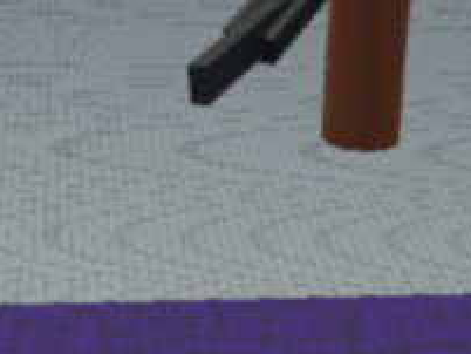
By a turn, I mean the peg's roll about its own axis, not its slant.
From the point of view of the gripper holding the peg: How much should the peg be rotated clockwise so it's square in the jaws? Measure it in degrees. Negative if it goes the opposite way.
-7
